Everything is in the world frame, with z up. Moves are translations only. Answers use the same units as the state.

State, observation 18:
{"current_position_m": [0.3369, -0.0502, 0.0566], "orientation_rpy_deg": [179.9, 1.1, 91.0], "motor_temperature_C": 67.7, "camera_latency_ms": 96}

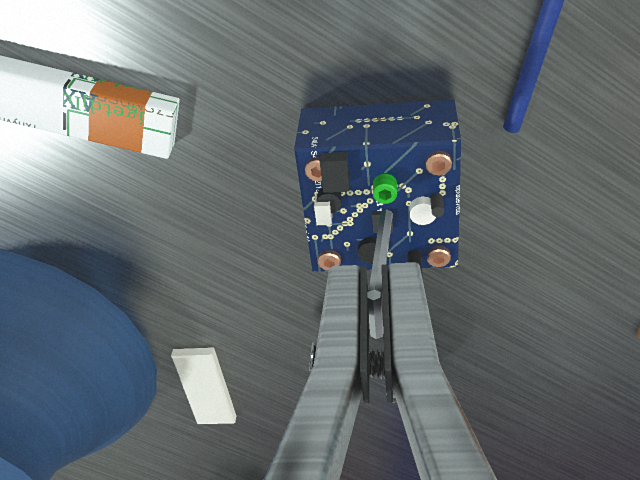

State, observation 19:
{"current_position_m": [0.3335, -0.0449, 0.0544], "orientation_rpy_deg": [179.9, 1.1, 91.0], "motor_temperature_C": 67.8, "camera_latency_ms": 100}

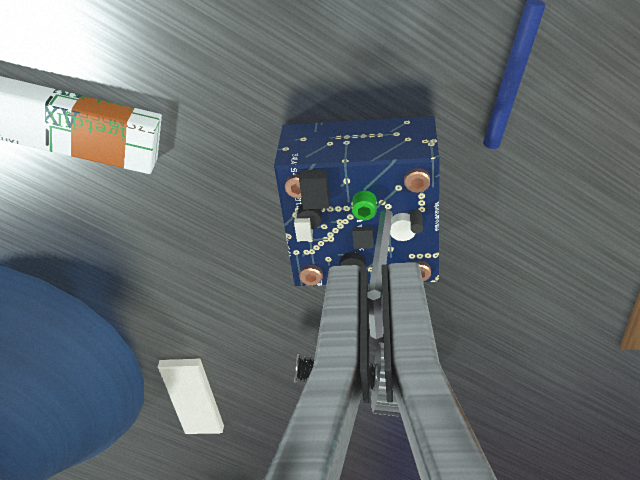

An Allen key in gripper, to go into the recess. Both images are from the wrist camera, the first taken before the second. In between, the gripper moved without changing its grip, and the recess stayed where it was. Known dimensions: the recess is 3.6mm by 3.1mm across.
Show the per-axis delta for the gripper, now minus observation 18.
[-0.0034, 0.0053, -0.0022]
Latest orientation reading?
[179.9, 1.1, 91.0]
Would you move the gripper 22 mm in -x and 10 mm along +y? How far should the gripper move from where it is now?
[-0.0220, 0.0100, 0.0000]
